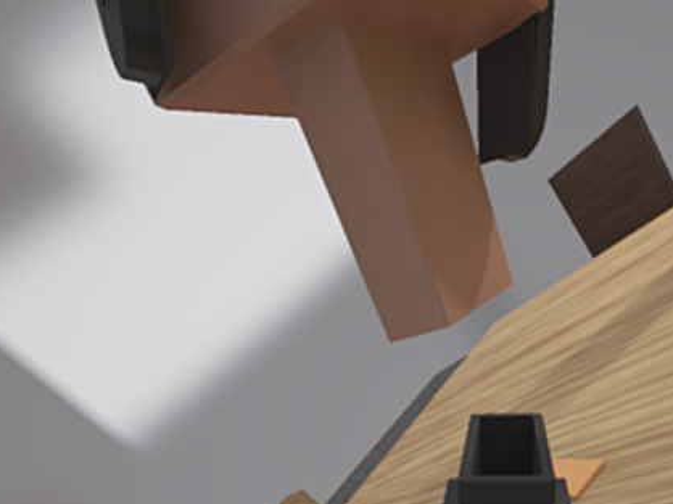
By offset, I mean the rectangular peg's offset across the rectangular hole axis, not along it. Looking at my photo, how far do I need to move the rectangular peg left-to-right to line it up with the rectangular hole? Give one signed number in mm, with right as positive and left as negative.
+11 mm
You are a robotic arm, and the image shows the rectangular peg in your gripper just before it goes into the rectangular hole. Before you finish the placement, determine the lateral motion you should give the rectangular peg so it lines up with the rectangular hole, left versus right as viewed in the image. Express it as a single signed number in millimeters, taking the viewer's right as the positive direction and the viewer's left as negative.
+11 mm
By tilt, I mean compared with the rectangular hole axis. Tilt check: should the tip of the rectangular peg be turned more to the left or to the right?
left
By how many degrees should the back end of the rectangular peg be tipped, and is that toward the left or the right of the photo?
17°, toward the right.
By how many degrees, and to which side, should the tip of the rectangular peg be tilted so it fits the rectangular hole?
17° to the left
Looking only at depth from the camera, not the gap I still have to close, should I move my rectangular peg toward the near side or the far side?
Toward the near side.
